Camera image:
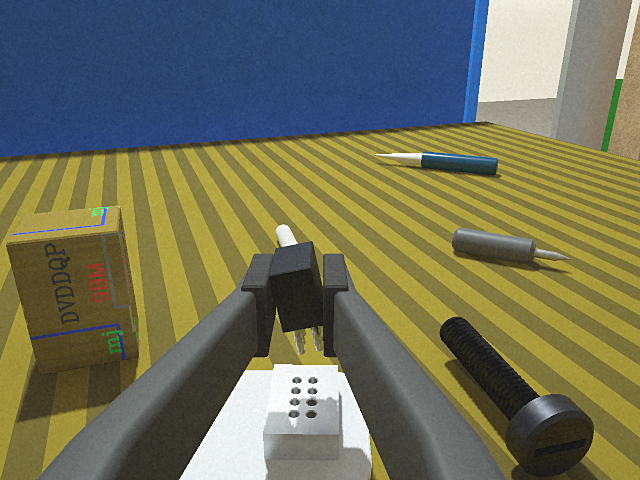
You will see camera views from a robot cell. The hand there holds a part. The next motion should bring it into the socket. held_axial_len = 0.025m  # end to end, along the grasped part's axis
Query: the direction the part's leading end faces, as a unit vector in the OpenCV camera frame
[0.21, 0.93, 0.31]
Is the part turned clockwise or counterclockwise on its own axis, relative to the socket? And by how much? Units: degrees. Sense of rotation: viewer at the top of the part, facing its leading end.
Counterclockwise, 1 deg
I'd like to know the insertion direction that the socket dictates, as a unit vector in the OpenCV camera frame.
[0.00, 0.92, 0.39]
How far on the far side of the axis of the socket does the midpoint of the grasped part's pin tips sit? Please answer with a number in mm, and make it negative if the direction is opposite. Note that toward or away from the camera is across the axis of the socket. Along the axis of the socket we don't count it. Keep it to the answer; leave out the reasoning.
0.7
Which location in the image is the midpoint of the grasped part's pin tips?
x=311, y=337
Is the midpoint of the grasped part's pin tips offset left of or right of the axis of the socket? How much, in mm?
Right, 2.5 mm
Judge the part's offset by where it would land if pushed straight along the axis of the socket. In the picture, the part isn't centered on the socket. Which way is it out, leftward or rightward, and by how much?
Rightward, 2.5 mm
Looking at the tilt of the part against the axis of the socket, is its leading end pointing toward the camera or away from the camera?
Toward
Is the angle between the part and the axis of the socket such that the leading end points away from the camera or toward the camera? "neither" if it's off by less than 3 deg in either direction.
Toward
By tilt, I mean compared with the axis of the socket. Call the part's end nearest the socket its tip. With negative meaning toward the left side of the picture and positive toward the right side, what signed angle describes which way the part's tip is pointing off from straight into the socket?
+12°
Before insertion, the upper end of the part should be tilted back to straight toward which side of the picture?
Right
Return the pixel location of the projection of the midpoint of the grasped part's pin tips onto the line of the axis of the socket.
x=302, y=338
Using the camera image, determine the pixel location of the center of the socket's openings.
x=303, y=396
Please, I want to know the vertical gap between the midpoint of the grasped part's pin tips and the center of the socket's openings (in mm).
20.6 mm
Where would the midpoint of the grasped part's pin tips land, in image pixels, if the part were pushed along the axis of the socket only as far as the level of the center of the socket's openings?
x=311, y=394
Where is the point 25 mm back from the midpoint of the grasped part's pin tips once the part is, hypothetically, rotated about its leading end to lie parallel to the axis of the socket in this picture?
x=310, y=259
